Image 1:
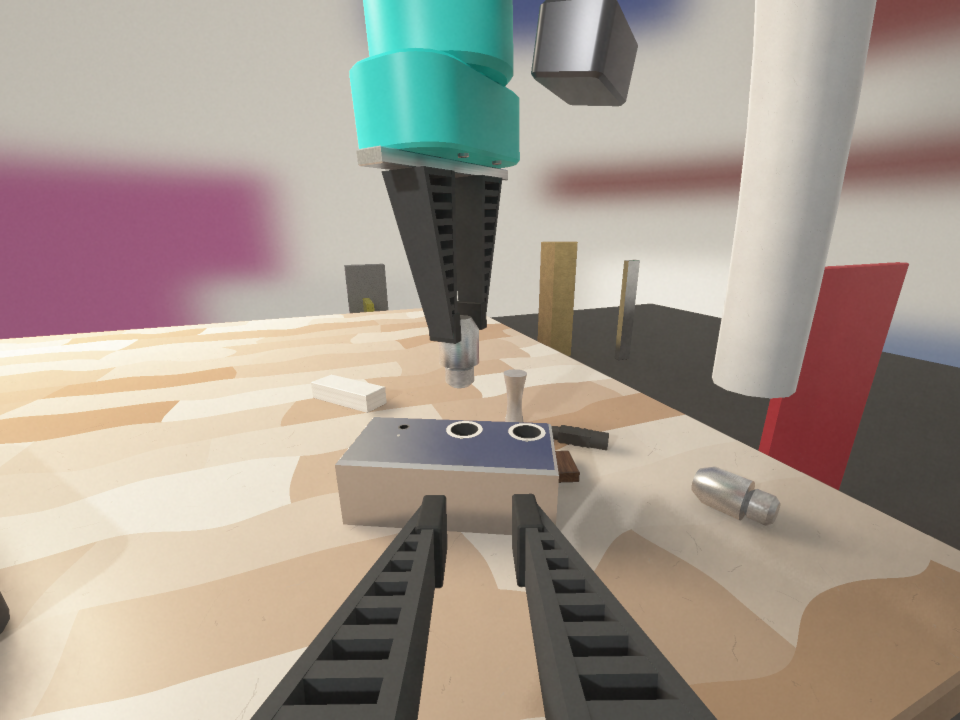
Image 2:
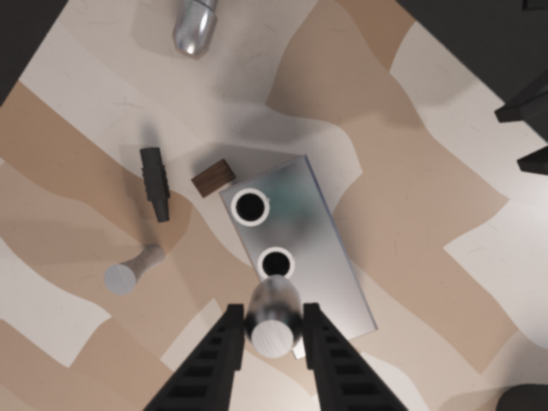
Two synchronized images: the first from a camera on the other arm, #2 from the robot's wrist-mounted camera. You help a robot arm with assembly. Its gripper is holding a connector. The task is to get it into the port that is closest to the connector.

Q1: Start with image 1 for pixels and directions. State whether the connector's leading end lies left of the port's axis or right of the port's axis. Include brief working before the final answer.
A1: Tip at (460, 384), port at (464, 429)
Gap along the axis ≈ 30.1 mm
Pushed straight in, it lands at (461, 429)
Its miss has a component of 3.0 px left
Scale that way ≈ 1.6 px/mm
Offset = 3.0 / 1.6 = 1.9 mm
Final answer: left
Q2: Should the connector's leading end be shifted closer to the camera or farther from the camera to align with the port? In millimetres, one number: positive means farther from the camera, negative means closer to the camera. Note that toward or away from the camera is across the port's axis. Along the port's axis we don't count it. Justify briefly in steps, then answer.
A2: Image 1: tip at (460, 384), port at (464, 429)
Image 2: tip at (277, 288), port at (276, 265)
Let g be the gap along the axis, d the offset away from image 1's camera, and s the offset to the right in image 1
s ≈ -1.9 mm
In image 1 it looks 26.5 mm out along the axis: 0.89 g + 0.46 d = 26.5
In image 2 it looks 1.4 mm across the axis (right is positive): -0.8 d - 0.59 s = 1.4
Solving: g = 30.0 mm, d = -0.3 mm
Final answer: 0.3
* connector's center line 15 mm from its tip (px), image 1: (459, 361)
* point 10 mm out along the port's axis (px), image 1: (464, 414)
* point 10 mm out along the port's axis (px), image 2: (275, 271)
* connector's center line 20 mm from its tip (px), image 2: (275, 309)
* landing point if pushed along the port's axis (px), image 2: (278, 267)
